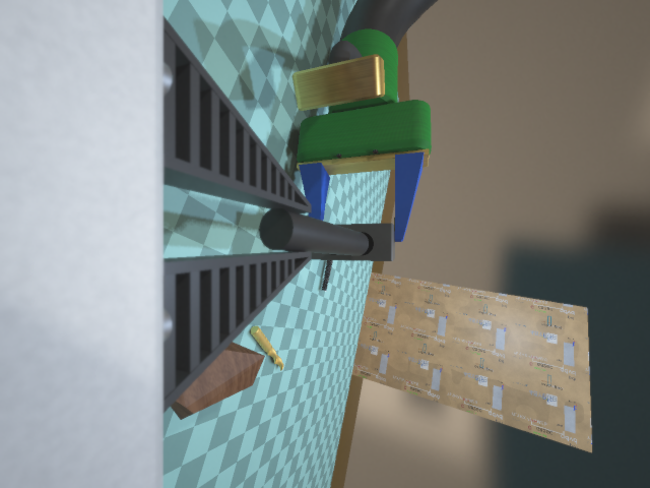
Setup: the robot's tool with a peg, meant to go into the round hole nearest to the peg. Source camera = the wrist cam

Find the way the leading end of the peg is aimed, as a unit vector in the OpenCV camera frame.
[0.46, 0.06, 0.88]

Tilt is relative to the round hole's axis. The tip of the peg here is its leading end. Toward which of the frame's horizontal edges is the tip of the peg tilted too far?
Toward the bottom edge

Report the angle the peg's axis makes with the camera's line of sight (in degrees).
20.9

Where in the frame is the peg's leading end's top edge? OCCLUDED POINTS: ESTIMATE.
[357, 231]

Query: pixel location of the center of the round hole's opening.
[361, 243]

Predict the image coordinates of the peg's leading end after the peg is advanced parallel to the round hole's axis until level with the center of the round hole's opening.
[359, 243]

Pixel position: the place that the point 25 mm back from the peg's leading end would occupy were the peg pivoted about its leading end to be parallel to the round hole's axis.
[350, 243]

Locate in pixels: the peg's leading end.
[357, 243]

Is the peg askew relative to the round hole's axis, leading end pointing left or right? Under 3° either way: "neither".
right

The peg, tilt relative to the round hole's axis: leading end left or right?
right

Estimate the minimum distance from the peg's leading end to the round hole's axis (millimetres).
1.8

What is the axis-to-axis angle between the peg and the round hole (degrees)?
10.3
